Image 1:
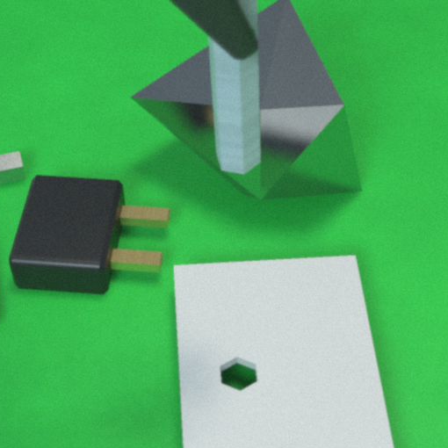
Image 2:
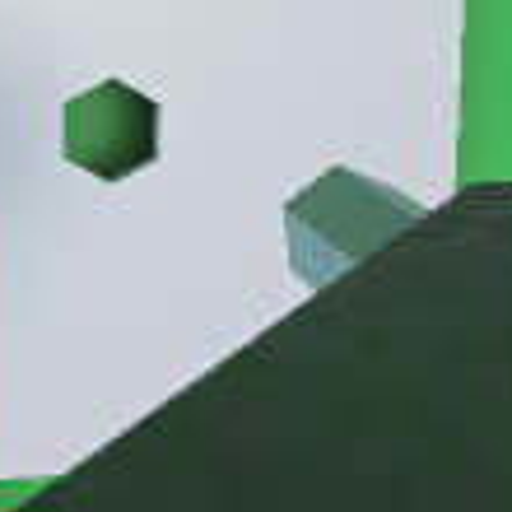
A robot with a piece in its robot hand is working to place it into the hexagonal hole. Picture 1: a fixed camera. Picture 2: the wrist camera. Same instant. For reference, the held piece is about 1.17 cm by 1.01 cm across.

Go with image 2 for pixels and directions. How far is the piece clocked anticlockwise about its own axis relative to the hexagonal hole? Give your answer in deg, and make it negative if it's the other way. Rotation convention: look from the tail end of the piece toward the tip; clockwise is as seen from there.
9
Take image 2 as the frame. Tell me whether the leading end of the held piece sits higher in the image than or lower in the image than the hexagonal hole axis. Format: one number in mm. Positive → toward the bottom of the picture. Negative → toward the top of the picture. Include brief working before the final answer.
Tip at (343,228), hexagonal hole at (112,131)
Gap along the axis ≈ 89.5 mm
Pushed straight in, it lands at (107,94)
Its miss has a component of 36.8 px toward the top of the picture
Scale that way ≈ 8.07 px/mm
Offset = 36.8 / 8.07 = 4.6 mm
Answer: -4.6
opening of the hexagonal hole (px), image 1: (238,373)
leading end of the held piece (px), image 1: (238,158)
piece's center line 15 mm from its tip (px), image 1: (236,113)
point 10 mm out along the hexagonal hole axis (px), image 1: (239,355)
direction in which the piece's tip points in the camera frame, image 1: [0.06, 0.57, 0.82]
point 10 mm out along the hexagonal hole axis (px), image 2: (132,143)
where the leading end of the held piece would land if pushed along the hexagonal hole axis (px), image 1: (235,362)
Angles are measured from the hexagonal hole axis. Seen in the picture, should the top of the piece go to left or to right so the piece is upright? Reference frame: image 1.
right
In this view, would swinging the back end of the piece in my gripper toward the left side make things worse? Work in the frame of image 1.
Yes
